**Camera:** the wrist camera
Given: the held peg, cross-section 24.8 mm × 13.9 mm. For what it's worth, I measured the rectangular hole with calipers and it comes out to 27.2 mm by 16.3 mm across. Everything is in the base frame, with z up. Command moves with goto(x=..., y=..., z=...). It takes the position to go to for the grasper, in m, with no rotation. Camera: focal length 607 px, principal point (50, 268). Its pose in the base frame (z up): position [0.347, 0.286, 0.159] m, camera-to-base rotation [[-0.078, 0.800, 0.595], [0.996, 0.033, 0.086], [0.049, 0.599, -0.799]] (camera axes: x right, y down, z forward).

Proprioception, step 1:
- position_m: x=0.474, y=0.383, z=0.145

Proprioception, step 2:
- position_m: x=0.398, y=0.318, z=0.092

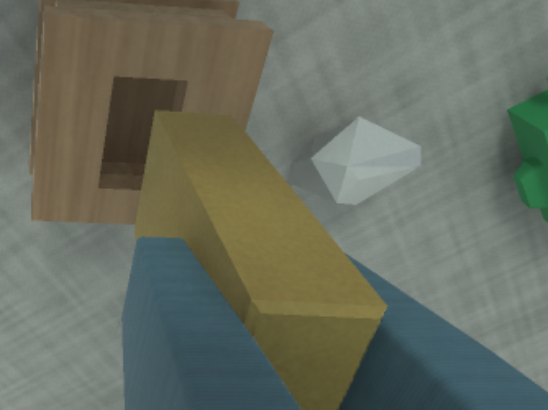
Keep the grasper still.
goto(x=0.398, y=0.318, z=0.092)
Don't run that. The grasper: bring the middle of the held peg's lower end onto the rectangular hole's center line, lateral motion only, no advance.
goto(x=0.402, y=0.316, z=0.092)
